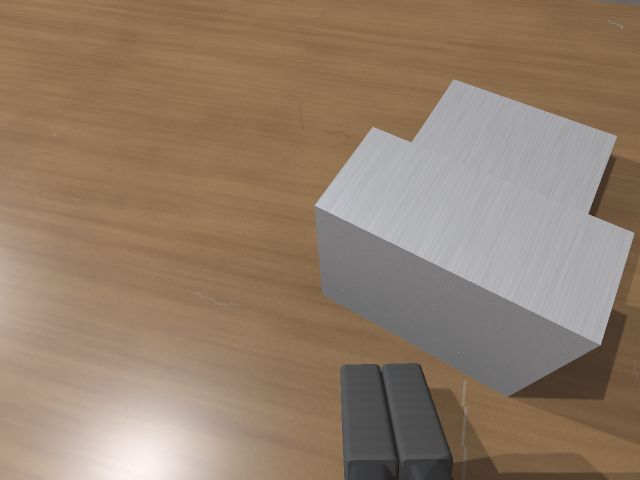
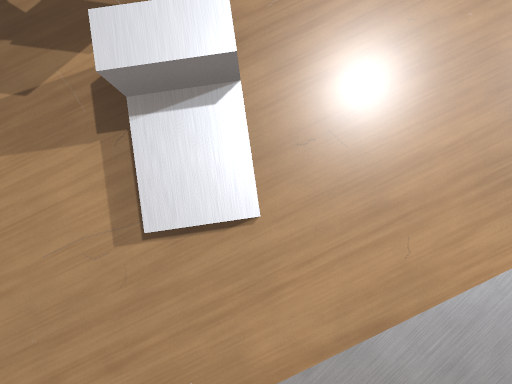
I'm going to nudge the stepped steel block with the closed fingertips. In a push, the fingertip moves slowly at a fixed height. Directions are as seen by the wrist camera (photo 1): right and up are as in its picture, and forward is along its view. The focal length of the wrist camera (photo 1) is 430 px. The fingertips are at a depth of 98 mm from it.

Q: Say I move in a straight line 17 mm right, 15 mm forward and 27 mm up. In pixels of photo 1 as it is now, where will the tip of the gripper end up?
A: (437, 269)

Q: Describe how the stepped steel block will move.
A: It slides along with almost no turn.

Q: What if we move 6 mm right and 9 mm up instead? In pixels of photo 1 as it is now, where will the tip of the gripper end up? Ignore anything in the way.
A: (407, 352)

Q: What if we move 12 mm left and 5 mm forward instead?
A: (325, 385)

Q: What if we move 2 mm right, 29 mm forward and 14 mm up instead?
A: (373, 311)

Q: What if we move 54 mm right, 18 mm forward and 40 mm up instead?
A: (570, 222)

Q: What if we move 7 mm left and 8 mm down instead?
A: (351, 428)
